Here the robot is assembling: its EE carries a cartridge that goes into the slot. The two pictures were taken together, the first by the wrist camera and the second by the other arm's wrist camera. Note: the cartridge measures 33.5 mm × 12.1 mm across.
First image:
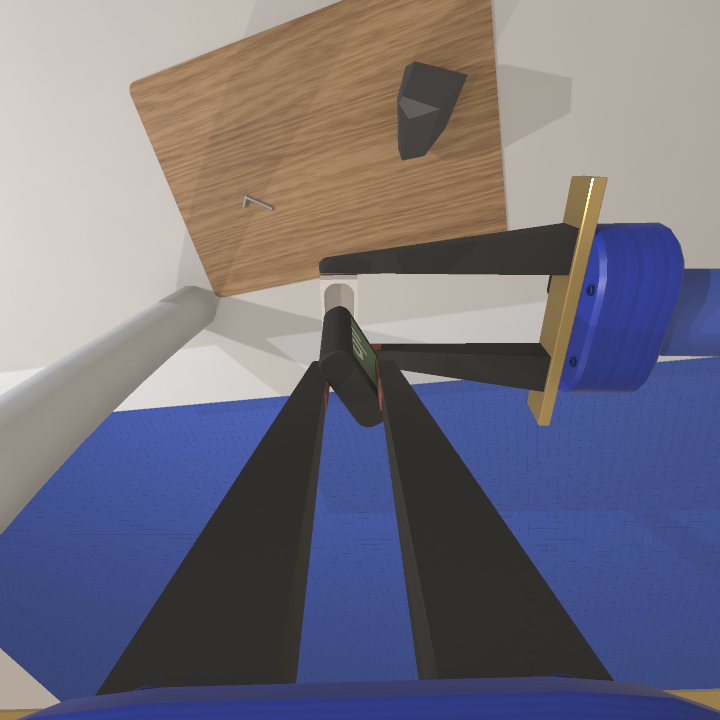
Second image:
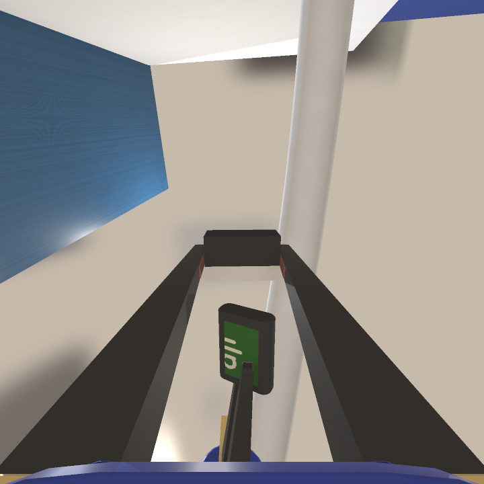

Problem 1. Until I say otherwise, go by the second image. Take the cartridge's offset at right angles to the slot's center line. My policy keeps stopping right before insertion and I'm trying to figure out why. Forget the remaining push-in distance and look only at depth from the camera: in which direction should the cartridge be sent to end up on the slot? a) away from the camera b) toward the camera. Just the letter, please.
a
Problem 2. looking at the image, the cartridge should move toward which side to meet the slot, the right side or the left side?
the left side
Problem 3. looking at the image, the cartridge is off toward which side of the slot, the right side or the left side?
the right side
